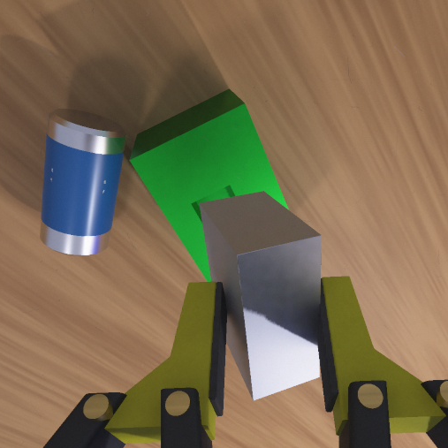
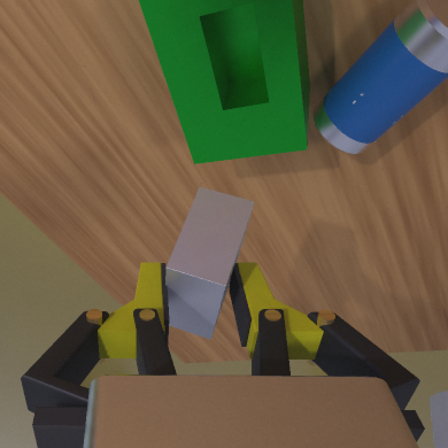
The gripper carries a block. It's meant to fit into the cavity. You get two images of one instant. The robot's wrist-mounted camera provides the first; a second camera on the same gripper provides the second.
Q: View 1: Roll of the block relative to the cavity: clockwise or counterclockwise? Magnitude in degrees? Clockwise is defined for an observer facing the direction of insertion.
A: clockwise, 20°

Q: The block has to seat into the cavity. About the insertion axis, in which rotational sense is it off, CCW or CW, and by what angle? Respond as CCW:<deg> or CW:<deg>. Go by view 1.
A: CW:20

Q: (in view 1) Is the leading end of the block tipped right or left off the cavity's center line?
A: left

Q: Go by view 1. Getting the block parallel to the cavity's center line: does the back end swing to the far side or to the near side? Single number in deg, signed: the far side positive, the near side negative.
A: 1

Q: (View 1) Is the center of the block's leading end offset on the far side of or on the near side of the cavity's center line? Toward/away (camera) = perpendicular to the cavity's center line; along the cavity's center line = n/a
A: near side
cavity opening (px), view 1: x=230, y=231
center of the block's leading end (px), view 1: x=239, y=262
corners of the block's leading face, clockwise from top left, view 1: x=199, y=202, x=263, y=190, x=271, y=309, x=218, y=324
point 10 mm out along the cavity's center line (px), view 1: x=233, y=241
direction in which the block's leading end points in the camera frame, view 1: [-0.37, -0.44, 0.82]
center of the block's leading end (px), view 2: x=219, y=230
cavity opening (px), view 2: x=236, y=62
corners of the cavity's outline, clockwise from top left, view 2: x=199, y=16, x=253, y=2, x=269, y=102, x=222, y=110
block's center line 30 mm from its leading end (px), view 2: x=193, y=300
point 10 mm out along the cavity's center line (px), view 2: x=233, y=78
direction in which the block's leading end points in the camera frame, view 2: [0.37, -0.82, 0.43]
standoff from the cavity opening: 64.5 mm
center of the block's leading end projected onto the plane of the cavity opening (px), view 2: x=237, y=112
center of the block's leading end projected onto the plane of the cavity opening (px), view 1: x=215, y=186

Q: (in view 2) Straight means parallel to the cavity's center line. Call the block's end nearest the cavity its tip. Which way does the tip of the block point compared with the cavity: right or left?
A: Right

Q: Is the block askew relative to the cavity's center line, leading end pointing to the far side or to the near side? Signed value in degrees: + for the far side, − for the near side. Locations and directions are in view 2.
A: -3

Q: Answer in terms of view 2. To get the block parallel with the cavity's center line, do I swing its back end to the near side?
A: yes
